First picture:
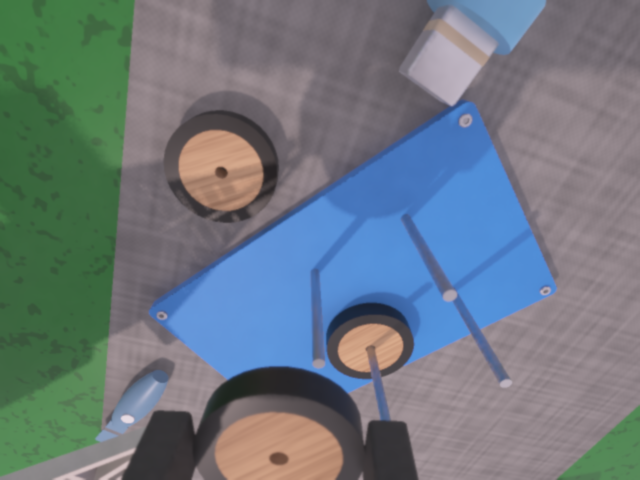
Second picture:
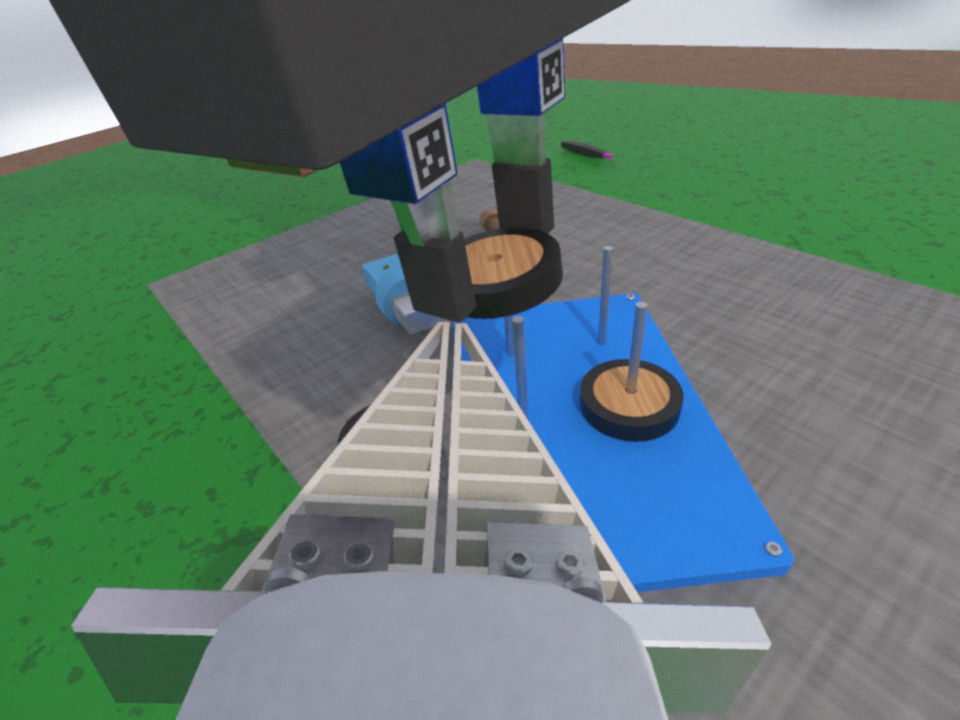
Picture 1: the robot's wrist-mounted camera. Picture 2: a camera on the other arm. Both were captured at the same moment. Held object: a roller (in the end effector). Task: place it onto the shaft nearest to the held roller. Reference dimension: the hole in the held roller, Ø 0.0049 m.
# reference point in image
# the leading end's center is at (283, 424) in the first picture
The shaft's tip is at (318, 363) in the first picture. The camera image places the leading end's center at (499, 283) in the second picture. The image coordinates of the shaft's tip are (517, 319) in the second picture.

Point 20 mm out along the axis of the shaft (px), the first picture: (321, 420)
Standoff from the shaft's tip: 21.1 mm
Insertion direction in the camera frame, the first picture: [-0.04, -0.48, 0.88]
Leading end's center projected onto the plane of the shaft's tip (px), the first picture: (286, 363)
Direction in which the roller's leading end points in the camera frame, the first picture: [0.01, -0.40, 0.92]
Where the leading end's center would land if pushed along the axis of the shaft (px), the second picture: (503, 334)
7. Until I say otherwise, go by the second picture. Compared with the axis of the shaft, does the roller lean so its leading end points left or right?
Right
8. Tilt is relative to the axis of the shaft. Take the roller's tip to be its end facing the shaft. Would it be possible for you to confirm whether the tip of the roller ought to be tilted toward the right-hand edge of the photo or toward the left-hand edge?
It ought to be tilted toward the left-hand edge.
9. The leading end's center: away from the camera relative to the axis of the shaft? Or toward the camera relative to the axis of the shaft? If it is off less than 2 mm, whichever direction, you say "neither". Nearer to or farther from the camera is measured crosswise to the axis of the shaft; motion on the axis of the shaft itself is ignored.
Toward
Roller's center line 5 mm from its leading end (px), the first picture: (281, 441)
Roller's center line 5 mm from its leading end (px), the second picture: (497, 270)
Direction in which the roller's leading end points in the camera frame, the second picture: [0.19, 0.76, 0.62]
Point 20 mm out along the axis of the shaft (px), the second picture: (515, 272)
